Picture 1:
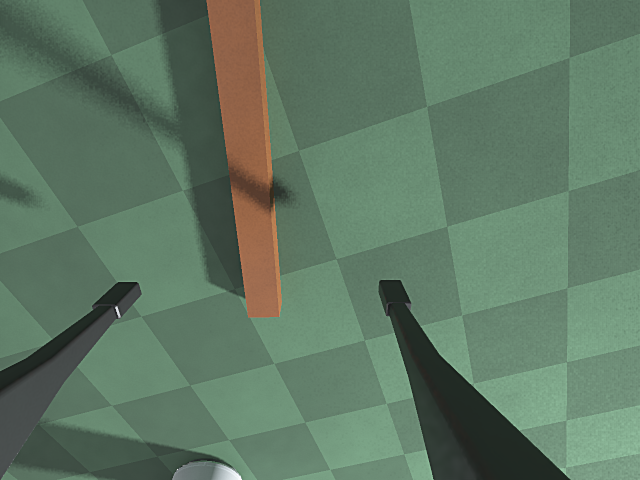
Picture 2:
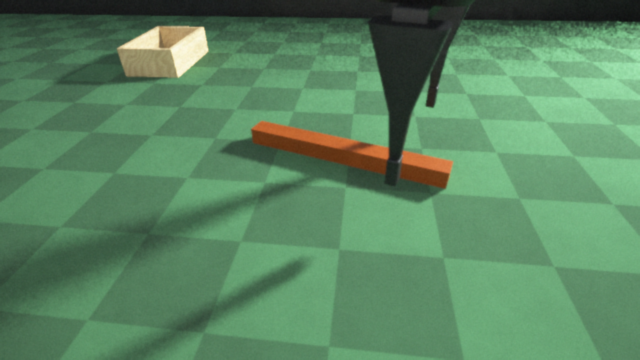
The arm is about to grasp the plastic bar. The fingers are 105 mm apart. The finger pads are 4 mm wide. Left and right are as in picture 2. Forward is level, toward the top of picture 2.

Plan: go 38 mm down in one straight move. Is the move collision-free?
No
